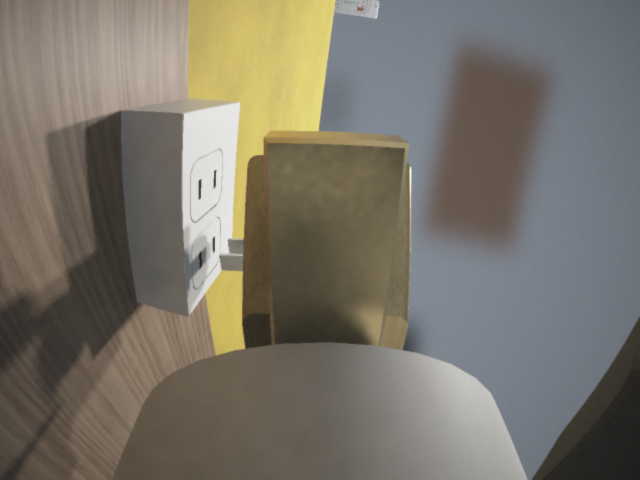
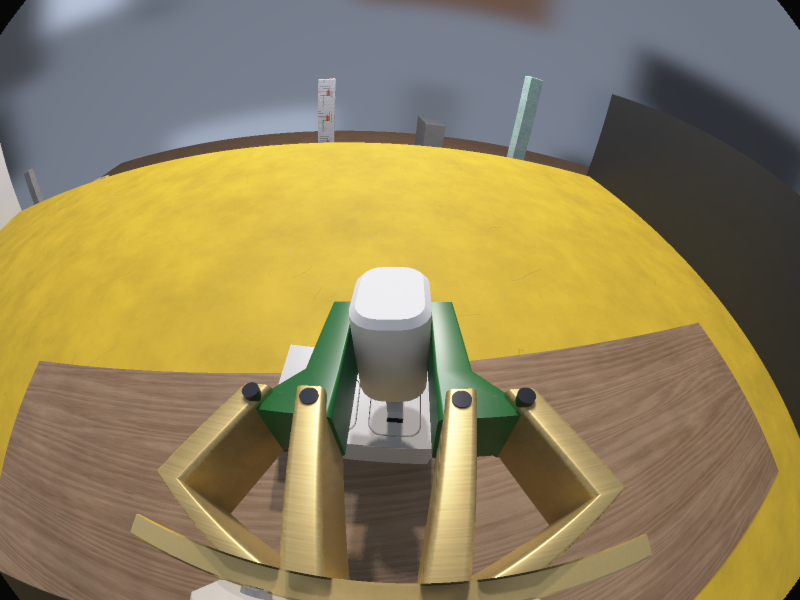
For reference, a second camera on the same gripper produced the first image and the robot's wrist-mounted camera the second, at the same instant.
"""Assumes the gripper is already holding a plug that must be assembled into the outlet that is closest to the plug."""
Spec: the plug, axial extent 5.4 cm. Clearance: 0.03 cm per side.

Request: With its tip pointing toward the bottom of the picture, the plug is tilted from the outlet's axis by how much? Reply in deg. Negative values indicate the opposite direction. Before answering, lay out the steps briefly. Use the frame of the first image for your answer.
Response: Tip at (224, 253)
10 mm back along its center line: (250, 254)
If it were straight, that would be at (249, 258)
The difference has a component of 4.3 px toward the top of the picture
At about 2.69 px/mm, that's 4.3 / 2.69 = 1.6 mm
Its back end leans asin(1.6 / 10) = 9° that way, so its tip points toward the bottom of the picture
Answer: 9
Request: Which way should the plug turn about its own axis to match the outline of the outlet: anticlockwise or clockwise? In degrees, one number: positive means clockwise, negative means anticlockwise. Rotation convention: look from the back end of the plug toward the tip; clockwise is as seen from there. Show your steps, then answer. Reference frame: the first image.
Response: Across its tip, its midline runs from (223, 246) to (225, 260)
Matched to the outlet, that would run from (223, 246) to (225, 260)
So it's rolled about 0°
Answer: 0
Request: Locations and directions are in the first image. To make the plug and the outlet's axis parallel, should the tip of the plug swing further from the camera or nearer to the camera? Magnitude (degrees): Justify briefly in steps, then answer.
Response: If it were straight, the plug would be seen about 72° from end-on
It's seen about 75° from end-on
Its back end leans 75 - 72 = 3° further from the camera, so its tip points nearer to the camera
Answer: further, 3°
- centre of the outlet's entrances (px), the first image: (207, 252)
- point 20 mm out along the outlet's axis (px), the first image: (257, 262)
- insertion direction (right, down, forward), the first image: [-0.98, -0.18, 0.06]
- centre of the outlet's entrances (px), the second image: (395, 407)
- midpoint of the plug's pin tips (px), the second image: (395, 398)
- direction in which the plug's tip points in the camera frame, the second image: [0.01, 0.80, 0.60]
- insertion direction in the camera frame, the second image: [-0.09, 0.71, 0.70]
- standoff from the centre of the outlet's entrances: 6.8 mm
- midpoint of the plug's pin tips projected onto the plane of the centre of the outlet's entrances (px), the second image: (394, 405)
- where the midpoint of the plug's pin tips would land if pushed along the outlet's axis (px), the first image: (208, 250)
